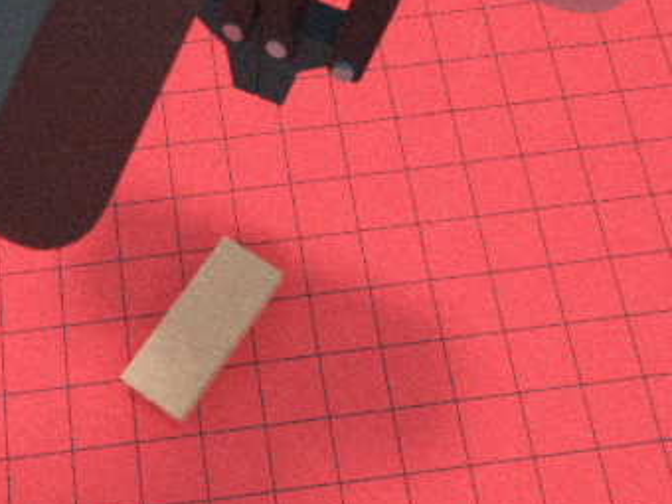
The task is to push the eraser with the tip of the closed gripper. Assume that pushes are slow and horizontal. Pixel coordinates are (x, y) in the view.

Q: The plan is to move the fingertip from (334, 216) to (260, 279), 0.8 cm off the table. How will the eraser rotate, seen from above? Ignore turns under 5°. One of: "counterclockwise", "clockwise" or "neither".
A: neither
